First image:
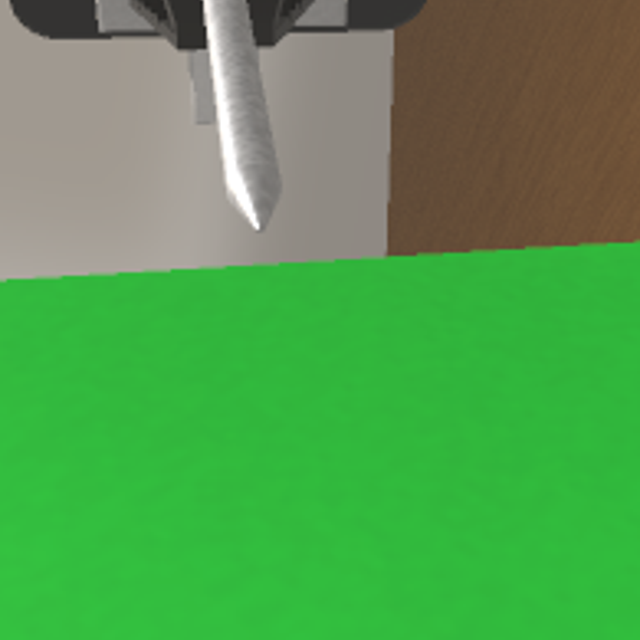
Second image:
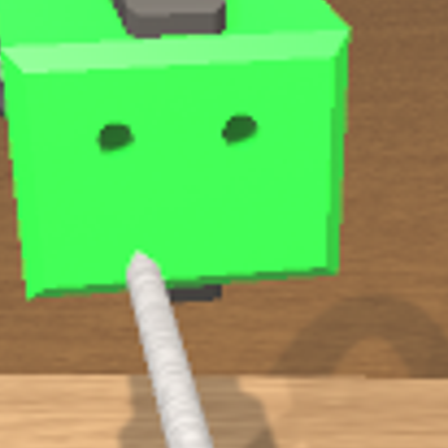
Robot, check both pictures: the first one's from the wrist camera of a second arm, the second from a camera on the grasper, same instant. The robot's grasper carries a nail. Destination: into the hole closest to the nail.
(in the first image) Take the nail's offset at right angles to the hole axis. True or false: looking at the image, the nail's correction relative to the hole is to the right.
False
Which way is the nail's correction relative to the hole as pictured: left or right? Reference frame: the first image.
Left
